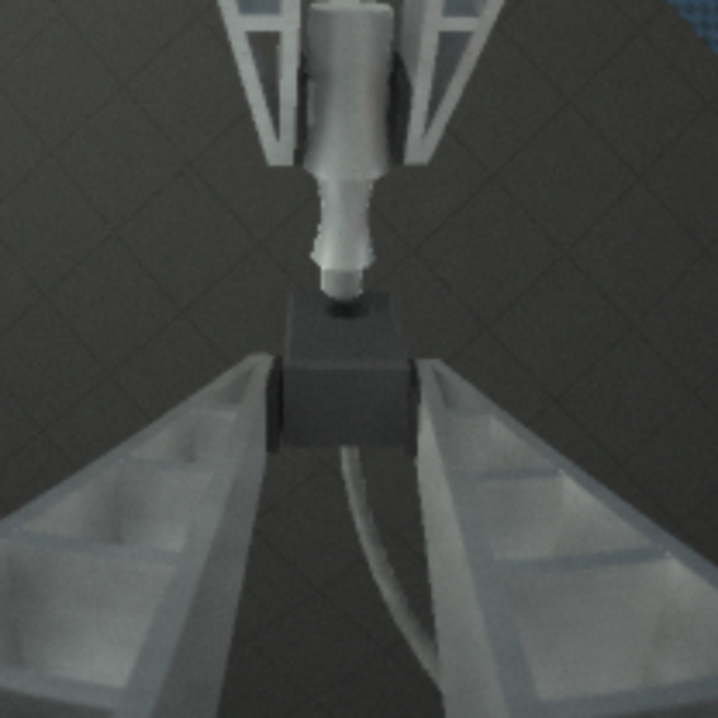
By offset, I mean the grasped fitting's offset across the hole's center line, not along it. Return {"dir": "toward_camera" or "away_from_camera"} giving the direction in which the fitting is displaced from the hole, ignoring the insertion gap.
{"dir": "away_from_camera"}
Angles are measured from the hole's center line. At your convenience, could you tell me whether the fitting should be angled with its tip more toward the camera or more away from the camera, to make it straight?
Toward
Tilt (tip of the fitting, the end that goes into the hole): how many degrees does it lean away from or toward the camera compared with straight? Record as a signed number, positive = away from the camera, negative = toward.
8.1°
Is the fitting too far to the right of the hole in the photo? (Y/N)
N
